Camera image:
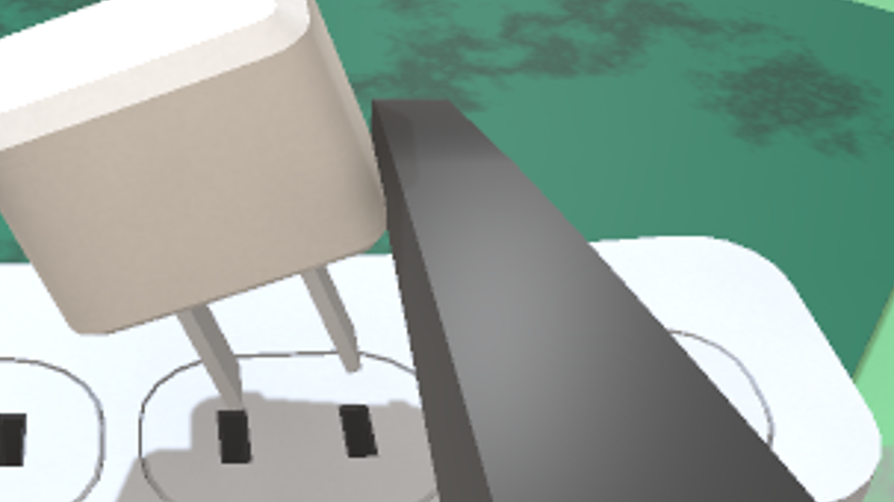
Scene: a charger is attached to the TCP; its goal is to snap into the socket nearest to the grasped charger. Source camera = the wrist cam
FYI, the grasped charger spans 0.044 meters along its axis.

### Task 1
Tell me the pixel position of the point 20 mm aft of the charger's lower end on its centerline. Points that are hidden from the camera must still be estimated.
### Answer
(222, 231)
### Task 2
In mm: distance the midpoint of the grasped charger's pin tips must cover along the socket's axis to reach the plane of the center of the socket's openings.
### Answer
4.5 mm
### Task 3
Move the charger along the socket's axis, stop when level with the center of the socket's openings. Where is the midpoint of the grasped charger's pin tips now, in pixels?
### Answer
(291, 404)
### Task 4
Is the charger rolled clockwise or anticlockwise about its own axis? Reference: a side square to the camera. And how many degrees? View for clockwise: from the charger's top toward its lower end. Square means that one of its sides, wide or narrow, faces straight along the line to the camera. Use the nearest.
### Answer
14° clockwise
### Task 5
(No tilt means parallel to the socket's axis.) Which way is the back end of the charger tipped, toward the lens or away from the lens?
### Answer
Toward the lens
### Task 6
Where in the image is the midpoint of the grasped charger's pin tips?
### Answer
(293, 372)
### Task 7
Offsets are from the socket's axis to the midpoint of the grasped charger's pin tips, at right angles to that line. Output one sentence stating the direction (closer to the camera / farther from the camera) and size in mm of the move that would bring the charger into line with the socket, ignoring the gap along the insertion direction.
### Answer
Move it 4.5 mm closer to the camera.
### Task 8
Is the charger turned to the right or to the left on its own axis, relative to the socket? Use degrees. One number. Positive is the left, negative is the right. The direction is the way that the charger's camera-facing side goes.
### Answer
2
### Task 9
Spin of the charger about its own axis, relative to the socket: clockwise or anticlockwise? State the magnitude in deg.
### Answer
2° clockwise
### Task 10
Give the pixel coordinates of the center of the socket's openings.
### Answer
(296, 433)
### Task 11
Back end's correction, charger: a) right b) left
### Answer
a
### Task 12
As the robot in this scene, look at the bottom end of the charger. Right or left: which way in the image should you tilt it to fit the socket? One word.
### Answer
left
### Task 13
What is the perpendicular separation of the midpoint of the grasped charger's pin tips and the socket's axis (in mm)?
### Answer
4.5
